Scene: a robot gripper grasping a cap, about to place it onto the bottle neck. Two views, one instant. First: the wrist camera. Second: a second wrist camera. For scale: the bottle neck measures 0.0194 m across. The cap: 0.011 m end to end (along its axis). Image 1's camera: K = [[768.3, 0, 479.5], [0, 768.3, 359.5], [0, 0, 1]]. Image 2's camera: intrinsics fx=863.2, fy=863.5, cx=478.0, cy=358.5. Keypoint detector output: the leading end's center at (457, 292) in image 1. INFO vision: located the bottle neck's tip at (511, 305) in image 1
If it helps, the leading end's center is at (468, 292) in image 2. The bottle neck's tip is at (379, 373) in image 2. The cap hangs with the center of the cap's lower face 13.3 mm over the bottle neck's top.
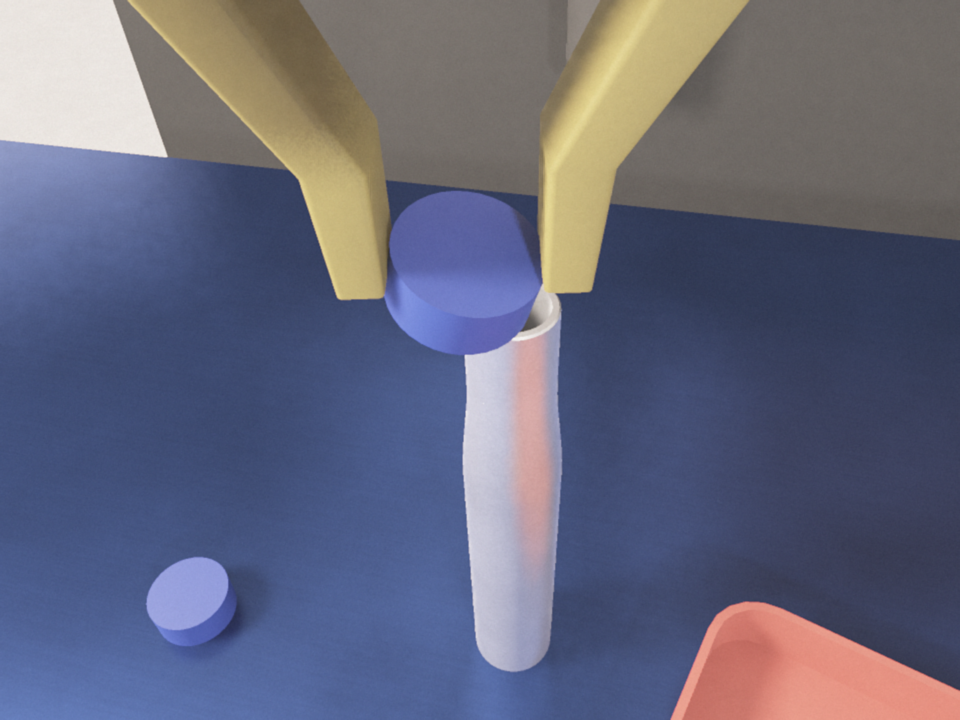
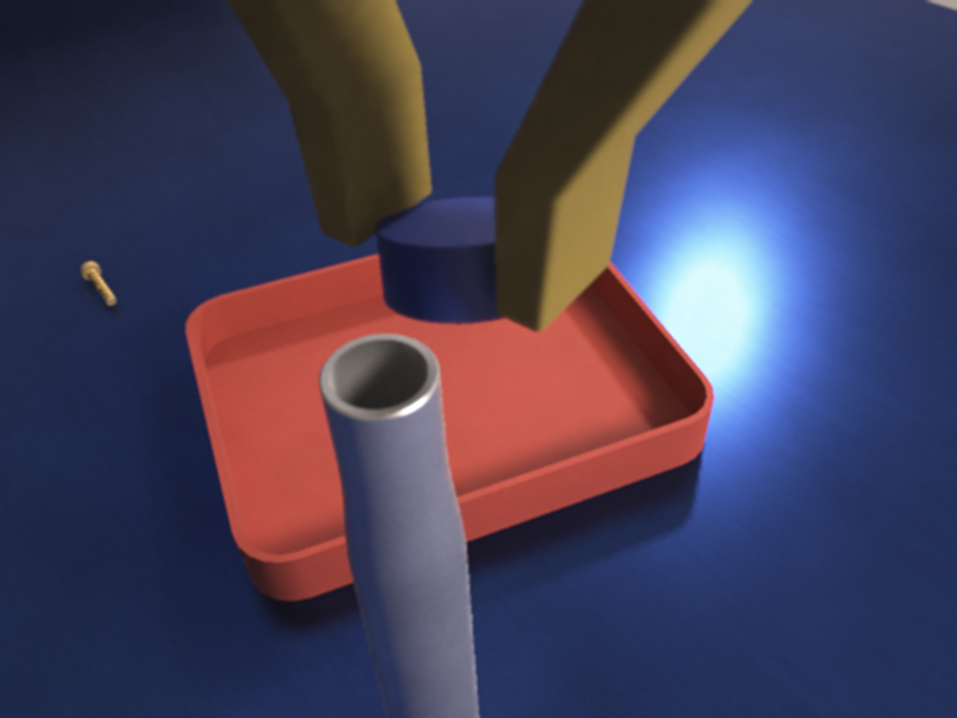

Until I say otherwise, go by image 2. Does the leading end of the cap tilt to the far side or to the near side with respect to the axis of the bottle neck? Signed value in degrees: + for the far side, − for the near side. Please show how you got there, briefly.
If it were straight, the cap would be seen about 50° from end-on
It's seen about 70° from end-on
Its top leans 70 - 50 = 20° to the far side, so its leading end points to the near side
Answer: -20
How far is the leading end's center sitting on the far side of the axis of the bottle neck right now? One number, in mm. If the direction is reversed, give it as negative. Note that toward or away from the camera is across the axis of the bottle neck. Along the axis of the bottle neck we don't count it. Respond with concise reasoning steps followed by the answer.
Image 2: leading end at (468, 292), bottle neck at (379, 373)
Image 1: leading end at (457, 292), bottle neck at (511, 305)
Let g be the gap along the axis, d the offset away from image 2's camera, and s the offset to the right in image 2
s ≈ 15.1 mm
In image 2 it looks 10.0 mm out along the axis: 0.71 g + 0.7 d - 0.05 s = 10.0
In image 1 it looks 2.4 mm out along the axis: 0.76 g - 0.45 d - 0.46 s = 2.4
Solving: g = 13.4 mm, d = 1.8 mm
Answer: 1.8
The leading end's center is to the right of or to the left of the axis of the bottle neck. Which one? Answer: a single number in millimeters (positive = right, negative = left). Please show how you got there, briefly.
Leading end at (468, 292), bottle neck at (379, 373)
Gap along the axis ≈ 13.3 mm
Pushed straight on, it lands at (471, 355)
Its miss has a component of 93.8 px right
Scale that way ≈ 6.22 px/mm
Offset = 93.8 / 6.22 = 15.1 mm
Answer: 15.1
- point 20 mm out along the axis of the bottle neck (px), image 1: (511, 219)
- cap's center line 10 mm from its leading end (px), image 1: (468, 256)
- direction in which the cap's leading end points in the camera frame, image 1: [-0.19, 0.51, 0.84]
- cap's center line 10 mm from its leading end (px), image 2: (463, 228)
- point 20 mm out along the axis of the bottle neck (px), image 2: (363, 275)
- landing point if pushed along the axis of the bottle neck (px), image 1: (461, 348)
